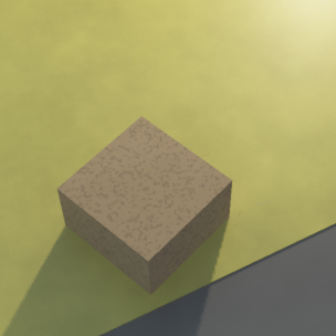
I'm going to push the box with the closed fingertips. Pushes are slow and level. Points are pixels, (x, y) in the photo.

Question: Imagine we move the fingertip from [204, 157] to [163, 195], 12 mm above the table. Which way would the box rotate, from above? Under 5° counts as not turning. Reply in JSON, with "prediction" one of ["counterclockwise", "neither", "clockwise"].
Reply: {"prediction": "neither"}
